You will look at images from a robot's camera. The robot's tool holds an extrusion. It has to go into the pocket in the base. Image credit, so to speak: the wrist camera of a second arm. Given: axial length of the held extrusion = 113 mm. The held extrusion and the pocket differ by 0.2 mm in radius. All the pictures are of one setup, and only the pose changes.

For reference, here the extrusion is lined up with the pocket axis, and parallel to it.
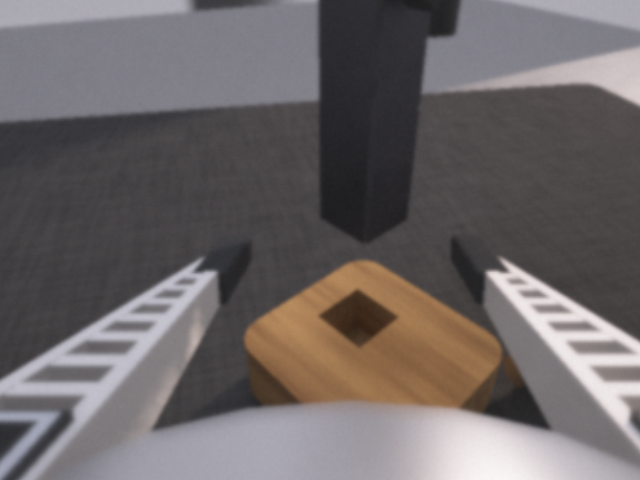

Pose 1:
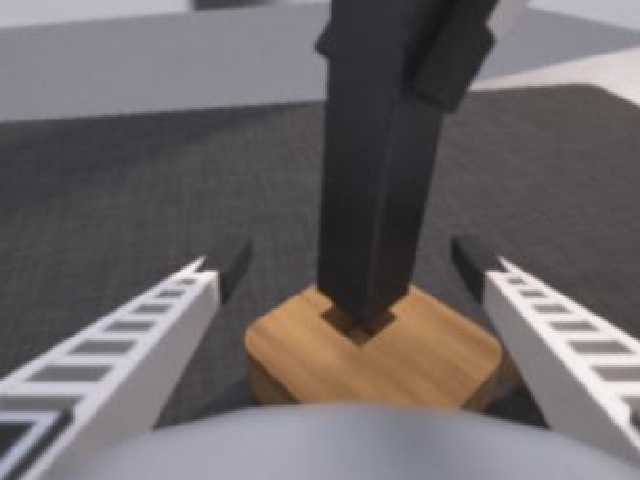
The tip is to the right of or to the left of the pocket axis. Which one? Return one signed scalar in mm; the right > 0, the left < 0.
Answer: 0.8
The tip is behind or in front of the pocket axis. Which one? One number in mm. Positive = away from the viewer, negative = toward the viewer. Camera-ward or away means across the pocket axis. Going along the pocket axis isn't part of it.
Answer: -17.6
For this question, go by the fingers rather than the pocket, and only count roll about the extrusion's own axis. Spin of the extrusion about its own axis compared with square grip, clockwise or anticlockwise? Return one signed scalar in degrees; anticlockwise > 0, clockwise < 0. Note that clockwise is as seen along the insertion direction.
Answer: 0
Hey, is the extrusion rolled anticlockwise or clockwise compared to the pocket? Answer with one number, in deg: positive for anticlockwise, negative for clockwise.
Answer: -1
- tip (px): (362, 290)

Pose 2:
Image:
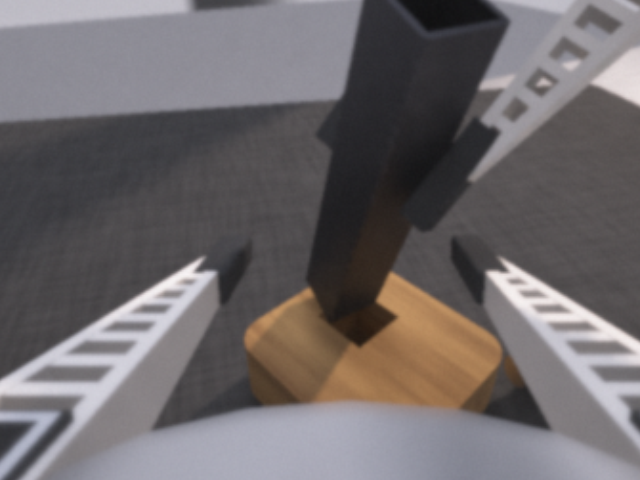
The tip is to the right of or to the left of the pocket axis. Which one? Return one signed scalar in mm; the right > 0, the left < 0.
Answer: -6.7
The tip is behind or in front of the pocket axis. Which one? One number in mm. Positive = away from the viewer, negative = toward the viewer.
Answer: 8.2
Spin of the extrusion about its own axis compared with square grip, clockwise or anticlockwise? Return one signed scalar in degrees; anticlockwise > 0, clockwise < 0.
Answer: -14
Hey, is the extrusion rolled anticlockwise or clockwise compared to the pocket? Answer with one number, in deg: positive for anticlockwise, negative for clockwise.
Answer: -14
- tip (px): (340, 289)

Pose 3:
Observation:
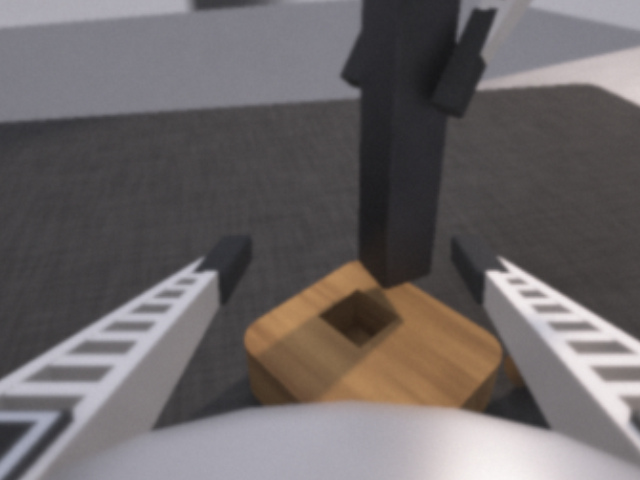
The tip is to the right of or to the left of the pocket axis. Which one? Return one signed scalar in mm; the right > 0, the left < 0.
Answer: 11.2
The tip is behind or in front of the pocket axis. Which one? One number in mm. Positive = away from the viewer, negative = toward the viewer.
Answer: 14.4
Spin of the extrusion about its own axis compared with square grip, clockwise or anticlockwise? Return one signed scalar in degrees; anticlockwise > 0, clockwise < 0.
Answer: -23
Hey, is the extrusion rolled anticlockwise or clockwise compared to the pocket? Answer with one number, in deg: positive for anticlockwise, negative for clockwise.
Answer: -18
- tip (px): (393, 266)

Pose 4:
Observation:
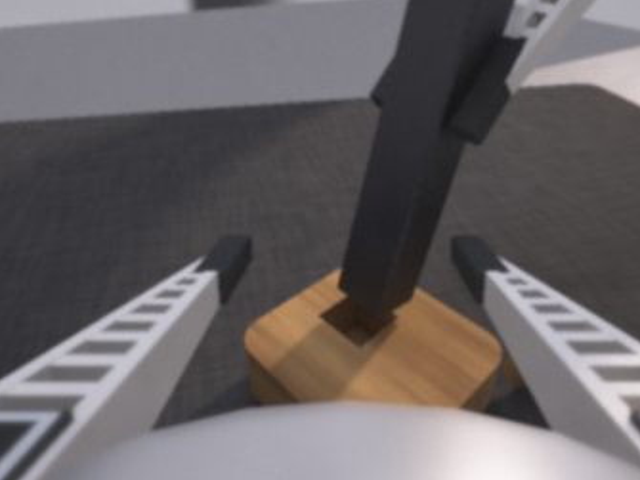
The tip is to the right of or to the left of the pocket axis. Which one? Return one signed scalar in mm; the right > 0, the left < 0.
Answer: 5.2
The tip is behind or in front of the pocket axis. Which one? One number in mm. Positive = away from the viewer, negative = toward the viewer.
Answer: 2.8
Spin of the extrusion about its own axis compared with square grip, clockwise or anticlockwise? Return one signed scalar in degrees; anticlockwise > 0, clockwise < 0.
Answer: 2
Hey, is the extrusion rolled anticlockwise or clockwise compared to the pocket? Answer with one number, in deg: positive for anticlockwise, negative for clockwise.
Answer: 0
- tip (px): (374, 292)
